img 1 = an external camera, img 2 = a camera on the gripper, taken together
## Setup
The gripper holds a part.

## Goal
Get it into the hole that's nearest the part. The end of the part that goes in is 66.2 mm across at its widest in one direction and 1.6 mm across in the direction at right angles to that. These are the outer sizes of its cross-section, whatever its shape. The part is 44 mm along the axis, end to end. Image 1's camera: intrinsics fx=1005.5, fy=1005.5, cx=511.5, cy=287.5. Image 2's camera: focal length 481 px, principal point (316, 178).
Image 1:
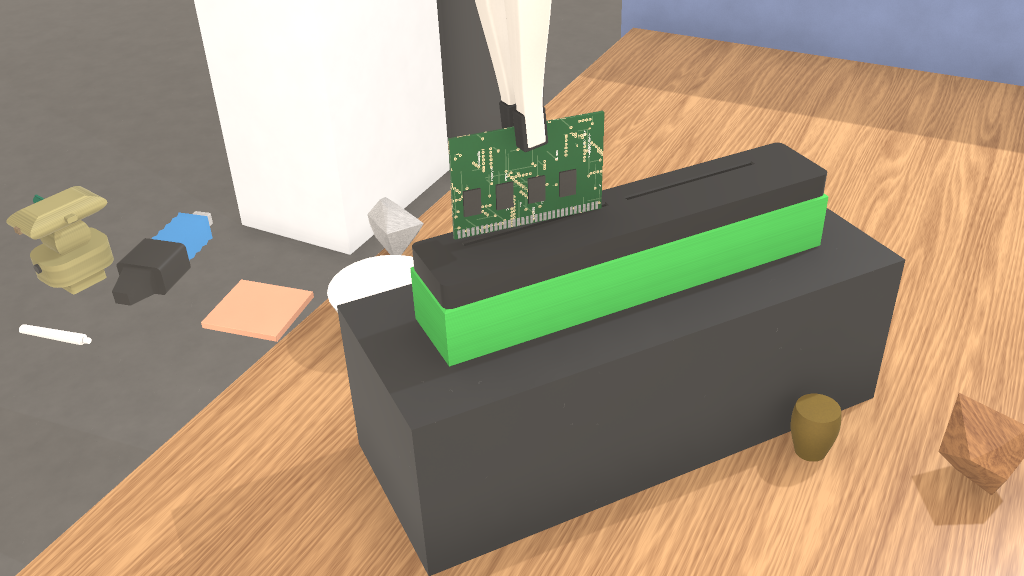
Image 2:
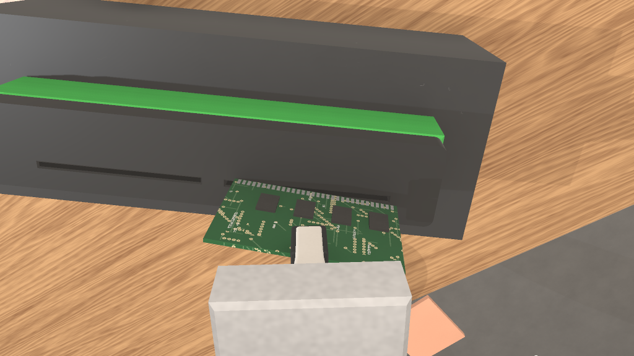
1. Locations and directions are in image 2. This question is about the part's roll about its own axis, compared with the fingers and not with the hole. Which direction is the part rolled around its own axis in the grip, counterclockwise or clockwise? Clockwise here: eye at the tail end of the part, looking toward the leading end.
clockwise
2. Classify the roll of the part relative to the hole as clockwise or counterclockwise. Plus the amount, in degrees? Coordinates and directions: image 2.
clockwise, 3.7 degrees
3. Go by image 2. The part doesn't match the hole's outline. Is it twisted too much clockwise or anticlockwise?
clockwise
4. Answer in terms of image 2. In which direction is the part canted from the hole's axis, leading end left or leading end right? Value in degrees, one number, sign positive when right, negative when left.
1.7
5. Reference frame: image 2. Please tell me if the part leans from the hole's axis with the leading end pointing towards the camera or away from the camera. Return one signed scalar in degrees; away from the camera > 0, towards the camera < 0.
-2.1
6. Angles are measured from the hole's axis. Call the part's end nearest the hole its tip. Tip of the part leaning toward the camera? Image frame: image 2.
Yes
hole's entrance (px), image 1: (537, 223)
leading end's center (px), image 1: (529, 223)
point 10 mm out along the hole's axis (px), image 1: (536, 202)
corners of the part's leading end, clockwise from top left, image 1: (456, 237), (597, 207), (598, 209), (457, 239)
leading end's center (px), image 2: (315, 193)
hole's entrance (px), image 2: (306, 191)
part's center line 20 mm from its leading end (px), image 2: (310, 219)
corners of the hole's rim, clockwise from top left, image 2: (227, 181), (386, 197), (386, 201), (227, 185)
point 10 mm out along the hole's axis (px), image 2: (305, 202)
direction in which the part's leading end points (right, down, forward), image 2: [0.08, -0.44, 0.89]
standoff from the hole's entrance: 1.1 mm
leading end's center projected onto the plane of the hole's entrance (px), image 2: (315, 192)
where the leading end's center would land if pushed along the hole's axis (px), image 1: (529, 225)
